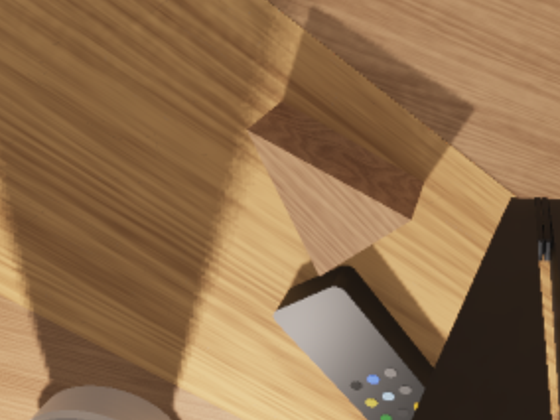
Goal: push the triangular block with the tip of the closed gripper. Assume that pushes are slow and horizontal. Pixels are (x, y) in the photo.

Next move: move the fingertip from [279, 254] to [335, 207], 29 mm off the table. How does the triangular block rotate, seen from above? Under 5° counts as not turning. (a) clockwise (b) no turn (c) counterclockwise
c
